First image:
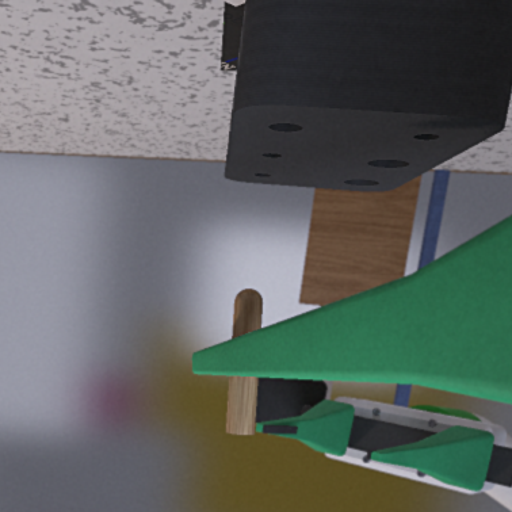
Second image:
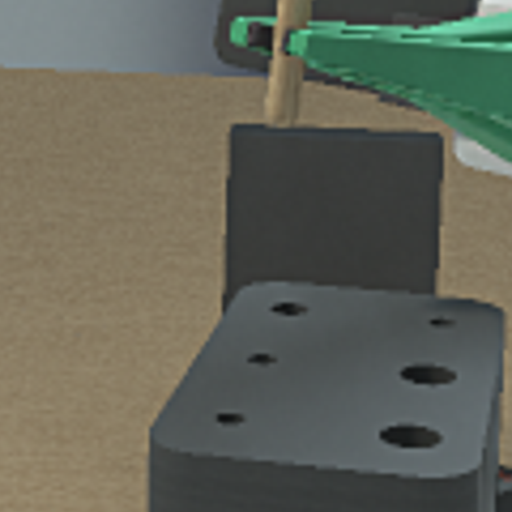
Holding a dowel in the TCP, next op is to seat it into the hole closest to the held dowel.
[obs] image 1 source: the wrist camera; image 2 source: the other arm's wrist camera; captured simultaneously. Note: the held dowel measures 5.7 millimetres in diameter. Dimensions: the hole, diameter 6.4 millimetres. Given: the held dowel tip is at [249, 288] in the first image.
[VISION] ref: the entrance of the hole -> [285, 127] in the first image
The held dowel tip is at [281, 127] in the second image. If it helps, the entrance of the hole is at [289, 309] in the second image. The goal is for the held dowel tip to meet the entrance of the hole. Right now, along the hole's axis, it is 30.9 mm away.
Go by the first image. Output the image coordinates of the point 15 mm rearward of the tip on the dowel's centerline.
[244, 363]
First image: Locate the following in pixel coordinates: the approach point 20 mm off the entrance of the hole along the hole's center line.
[271, 234]
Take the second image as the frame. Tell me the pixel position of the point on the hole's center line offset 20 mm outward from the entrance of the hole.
[294, 194]
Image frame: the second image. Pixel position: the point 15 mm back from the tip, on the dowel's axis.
[291, 39]
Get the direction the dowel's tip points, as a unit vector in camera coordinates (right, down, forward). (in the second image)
[-0.11, 0.99, 0.01]
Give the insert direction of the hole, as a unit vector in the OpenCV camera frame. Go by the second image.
[-0.04, 0.99, 0.10]
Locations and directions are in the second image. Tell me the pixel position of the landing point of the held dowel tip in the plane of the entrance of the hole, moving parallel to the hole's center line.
[274, 304]
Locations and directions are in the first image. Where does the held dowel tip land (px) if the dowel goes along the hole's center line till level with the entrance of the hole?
[270, 124]
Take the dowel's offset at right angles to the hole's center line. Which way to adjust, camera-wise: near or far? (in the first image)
Far.
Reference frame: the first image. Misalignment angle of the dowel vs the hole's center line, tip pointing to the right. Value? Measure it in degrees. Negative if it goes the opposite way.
-4
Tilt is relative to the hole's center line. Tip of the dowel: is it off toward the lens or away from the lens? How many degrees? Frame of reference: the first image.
Away from the lens, 5°
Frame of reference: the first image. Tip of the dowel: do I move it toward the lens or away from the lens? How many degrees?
Toward the lens, 5°
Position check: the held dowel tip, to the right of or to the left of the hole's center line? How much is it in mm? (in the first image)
2.8 mm left
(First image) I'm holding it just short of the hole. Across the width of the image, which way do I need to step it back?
To the right.
